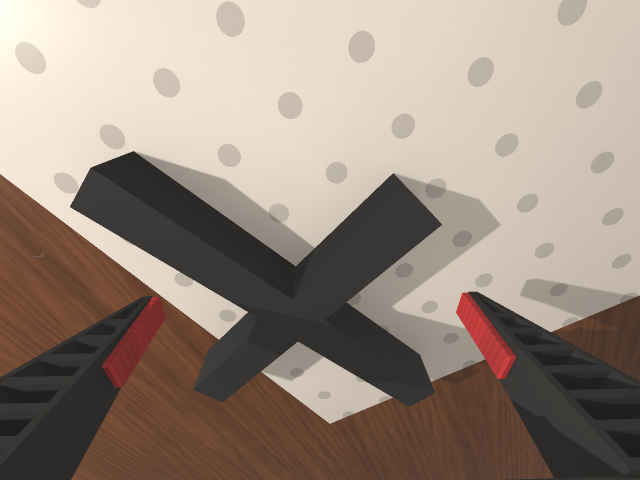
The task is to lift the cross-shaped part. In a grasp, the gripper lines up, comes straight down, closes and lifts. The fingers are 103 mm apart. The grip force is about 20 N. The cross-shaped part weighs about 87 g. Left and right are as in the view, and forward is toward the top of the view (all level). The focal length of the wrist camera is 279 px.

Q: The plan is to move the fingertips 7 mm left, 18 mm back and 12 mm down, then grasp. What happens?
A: It's held firmly, and lifts cleanly.

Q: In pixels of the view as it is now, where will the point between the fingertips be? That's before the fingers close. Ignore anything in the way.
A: (295, 318)

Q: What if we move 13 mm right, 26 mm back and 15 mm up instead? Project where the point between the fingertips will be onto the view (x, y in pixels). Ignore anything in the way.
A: (349, 388)

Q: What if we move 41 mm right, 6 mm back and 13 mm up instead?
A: (441, 342)
